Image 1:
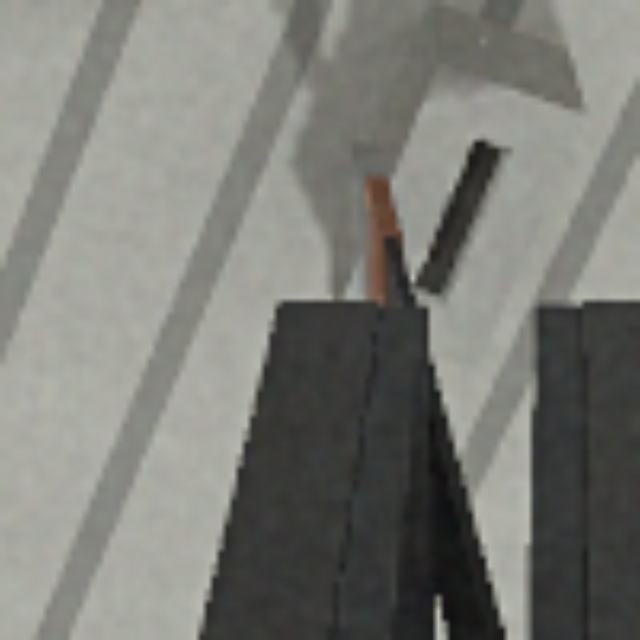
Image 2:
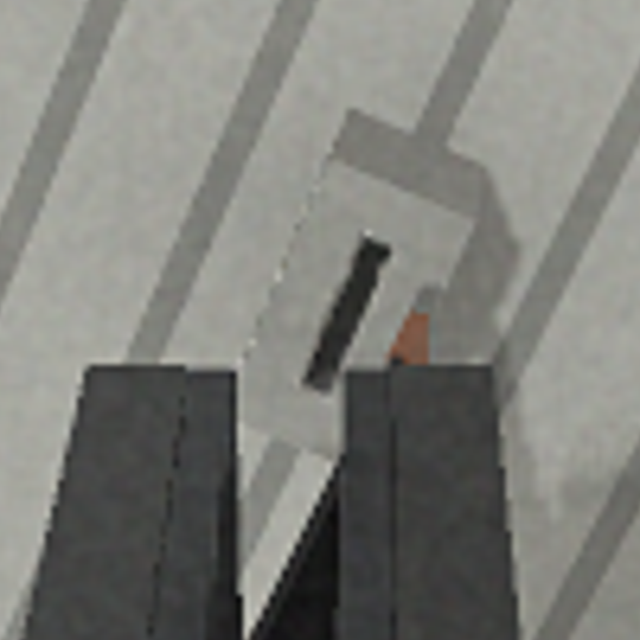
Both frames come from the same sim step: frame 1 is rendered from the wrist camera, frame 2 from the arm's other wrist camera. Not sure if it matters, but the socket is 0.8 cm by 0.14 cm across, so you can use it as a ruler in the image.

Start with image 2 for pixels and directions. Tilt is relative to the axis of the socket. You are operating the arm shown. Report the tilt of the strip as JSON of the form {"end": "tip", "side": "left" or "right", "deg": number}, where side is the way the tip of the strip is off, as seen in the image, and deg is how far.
{"end": "tip", "side": "right", "deg": 5}
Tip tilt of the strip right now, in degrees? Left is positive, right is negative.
-5°
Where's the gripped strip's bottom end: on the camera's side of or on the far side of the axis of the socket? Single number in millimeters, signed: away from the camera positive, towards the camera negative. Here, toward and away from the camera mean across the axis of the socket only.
0
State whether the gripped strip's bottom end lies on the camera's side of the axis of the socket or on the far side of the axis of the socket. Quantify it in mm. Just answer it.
0 mm
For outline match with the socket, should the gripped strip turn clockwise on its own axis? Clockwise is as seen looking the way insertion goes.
Yes
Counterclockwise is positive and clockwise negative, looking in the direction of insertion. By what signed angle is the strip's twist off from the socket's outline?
+22°
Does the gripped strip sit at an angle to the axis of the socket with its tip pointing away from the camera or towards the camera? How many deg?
1 deg away
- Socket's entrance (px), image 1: [458, 221]
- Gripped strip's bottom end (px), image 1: [368, 215]
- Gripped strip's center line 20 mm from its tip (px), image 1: [423, 432]
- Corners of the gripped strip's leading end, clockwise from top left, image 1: [355, 140], [376, 138], [381, 288], [361, 289]
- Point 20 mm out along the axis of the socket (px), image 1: [488, 422]
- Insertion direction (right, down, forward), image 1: [-0.10, -0.46, 0.88]
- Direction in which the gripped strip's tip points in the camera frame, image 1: [-0.17, -0.48, 0.86]
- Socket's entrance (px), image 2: [345, 319]
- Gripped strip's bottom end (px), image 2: [431, 363]
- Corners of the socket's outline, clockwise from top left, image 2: [364, 239], [392, 251], [327, 398], [300, 386]
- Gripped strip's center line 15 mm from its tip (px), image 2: [378, 480]
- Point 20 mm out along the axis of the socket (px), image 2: [294, 489]
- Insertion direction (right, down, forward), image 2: [0.10, -0.39, 0.92]
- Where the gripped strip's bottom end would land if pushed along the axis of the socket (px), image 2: [434, 349]
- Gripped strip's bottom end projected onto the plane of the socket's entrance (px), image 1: [367, 198]
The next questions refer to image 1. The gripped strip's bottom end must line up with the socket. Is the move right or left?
Right
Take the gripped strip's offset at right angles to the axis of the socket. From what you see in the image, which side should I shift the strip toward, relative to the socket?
The right
